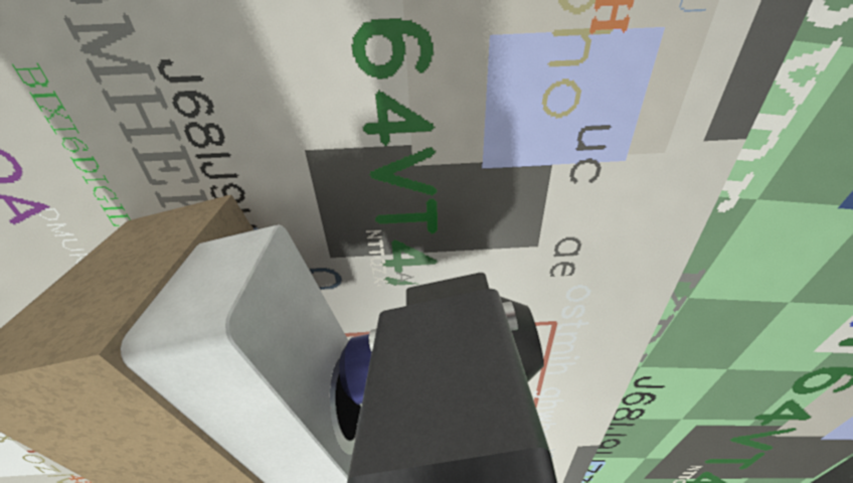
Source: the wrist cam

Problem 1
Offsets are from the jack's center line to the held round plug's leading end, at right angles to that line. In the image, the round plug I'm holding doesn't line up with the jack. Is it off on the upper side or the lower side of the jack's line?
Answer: upper

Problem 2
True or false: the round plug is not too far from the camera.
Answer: False
